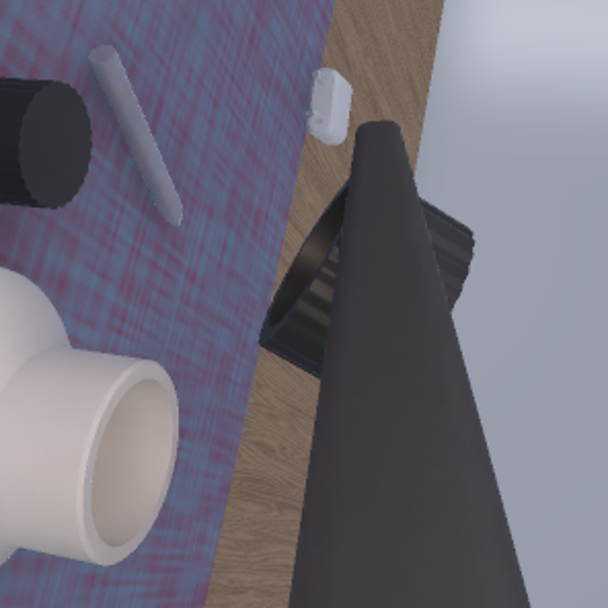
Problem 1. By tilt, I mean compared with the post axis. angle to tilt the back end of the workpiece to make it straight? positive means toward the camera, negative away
+28.4°
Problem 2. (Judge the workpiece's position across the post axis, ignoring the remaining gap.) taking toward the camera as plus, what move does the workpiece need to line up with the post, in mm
+24.5 mm
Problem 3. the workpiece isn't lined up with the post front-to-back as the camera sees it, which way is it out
back, away from the camera
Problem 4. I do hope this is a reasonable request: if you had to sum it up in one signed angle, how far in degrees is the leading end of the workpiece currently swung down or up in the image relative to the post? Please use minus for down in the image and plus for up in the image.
+21.1°
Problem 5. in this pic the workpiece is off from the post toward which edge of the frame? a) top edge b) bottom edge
a
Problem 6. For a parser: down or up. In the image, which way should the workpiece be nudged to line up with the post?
down
